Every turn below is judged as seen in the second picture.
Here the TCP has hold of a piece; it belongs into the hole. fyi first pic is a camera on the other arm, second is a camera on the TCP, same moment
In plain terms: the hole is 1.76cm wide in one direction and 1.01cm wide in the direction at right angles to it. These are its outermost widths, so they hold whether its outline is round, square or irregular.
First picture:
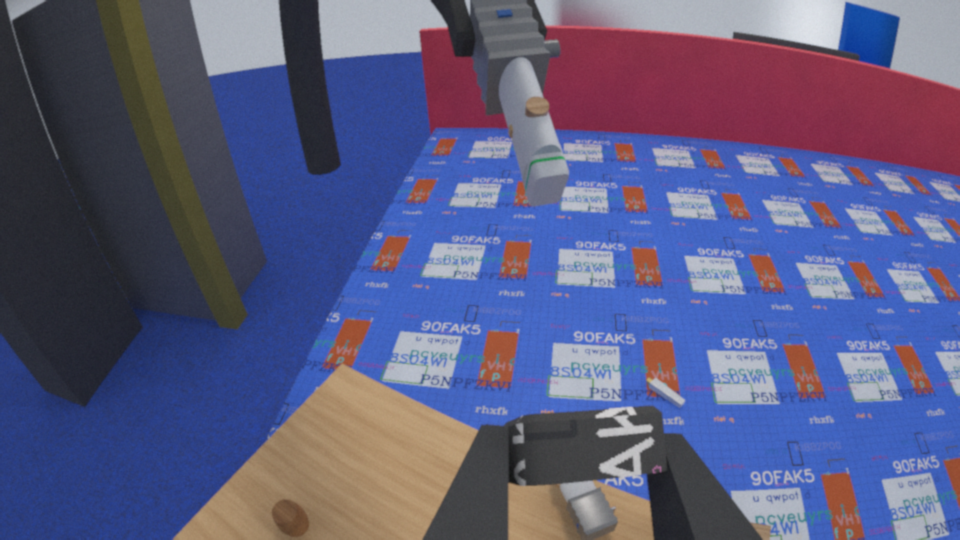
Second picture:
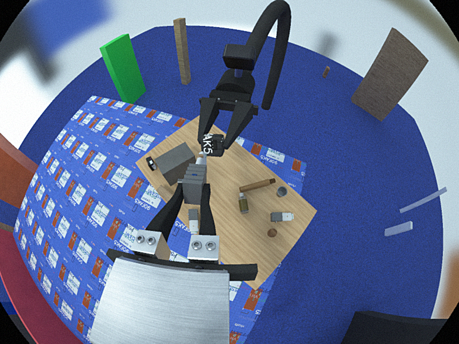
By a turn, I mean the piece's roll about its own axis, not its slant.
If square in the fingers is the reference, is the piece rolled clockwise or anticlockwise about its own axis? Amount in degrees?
6° clockwise

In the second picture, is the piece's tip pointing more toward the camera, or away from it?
away
